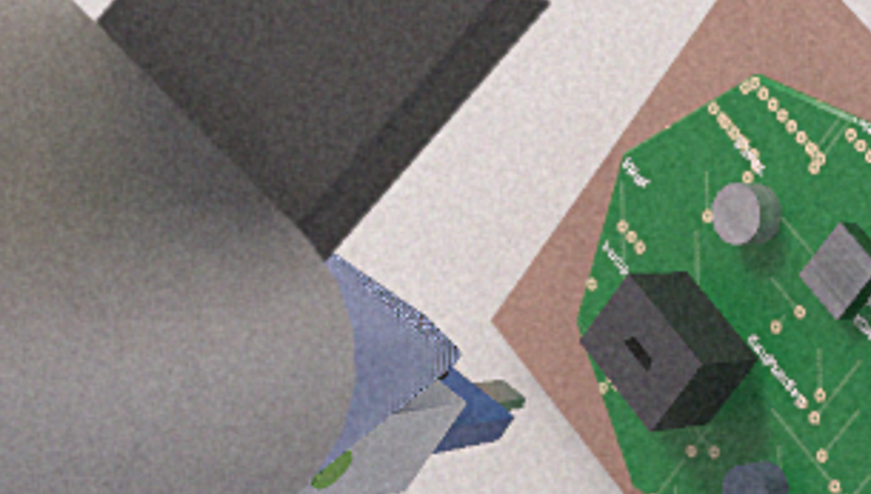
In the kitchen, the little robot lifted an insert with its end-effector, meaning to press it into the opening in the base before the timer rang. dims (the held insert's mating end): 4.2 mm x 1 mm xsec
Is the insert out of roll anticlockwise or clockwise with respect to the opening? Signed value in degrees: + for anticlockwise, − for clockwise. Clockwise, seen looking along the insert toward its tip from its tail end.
7
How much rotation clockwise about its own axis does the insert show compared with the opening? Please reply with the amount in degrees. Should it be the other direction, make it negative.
-7
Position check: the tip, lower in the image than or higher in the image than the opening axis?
lower
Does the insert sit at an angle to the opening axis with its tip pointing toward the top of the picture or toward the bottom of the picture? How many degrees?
1 degree up
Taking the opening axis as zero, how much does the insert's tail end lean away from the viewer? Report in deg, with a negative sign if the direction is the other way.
-18
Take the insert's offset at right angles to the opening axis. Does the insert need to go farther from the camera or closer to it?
Closer to the camera, by 5 mm.
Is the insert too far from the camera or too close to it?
Too far from the camera, by 5 mm.
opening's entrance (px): (639,352)
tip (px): (511,392)
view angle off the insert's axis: 28 degrees
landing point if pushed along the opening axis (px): (609,382)
